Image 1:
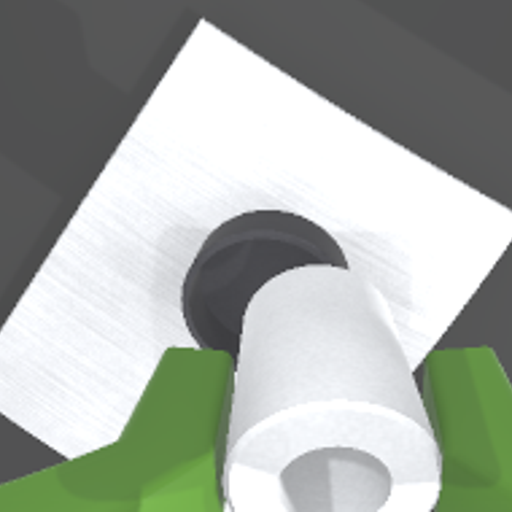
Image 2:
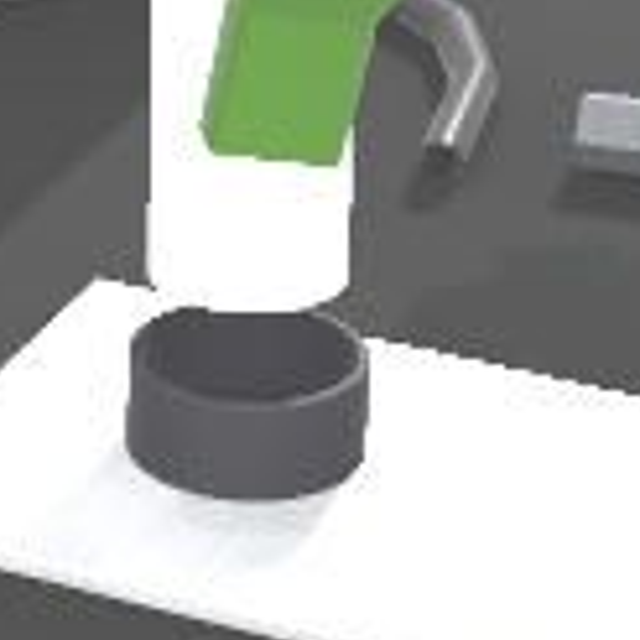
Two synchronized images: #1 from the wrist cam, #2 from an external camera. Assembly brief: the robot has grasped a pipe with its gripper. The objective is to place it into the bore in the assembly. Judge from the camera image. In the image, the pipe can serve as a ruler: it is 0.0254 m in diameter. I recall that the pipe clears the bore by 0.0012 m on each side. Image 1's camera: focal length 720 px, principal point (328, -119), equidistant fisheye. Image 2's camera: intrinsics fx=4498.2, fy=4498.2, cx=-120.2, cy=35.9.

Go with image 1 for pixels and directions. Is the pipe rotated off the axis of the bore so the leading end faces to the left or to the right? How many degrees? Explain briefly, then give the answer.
Leading end at (317, 330)
30 mm back along its center line: (327, 421)
If it were straight, that would be at (314, 423)
The difference has a component of 12.4 px to the right
At about 7.58 px/mm, that's 12.4 / 7.58 = 1.6 mm
Its back end leans asin(1.6 / 30) = 3° that way, so its leading end points to the left
Final answer: 3° left

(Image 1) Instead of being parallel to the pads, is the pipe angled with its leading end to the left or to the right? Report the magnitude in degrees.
3° left
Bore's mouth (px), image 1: (265, 308)
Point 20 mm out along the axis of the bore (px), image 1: (255, 359)
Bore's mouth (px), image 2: (249, 351)
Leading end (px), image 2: (248, 273)
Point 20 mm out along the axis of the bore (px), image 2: (255, 208)
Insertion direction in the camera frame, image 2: [0.00, 0.92, 0.39]
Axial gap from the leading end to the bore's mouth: 6.3 mm
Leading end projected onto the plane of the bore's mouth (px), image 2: (246, 317)
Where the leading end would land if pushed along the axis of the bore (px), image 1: (318, 315)
